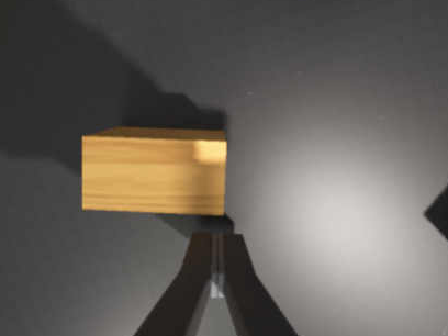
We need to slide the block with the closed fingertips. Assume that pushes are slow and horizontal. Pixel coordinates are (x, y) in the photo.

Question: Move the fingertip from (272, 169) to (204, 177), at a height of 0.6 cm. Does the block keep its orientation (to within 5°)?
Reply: No.
